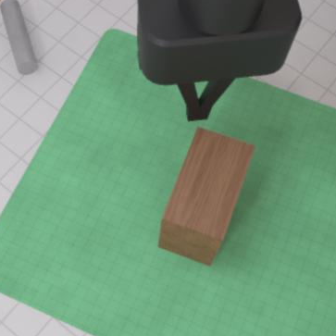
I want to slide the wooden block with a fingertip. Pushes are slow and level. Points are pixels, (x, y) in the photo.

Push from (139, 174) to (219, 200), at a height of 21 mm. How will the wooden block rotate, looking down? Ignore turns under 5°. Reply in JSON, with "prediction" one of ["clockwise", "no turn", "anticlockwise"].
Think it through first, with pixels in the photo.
In the photo, it goes mostly right.
The center of mass is at (204, 198). Projected to the push's height, it's at (202, 206).
The push's line passes above the center of mass.
Pushing right, above the center of mass, turns it clockwise.
Answer: {"prediction": "clockwise"}
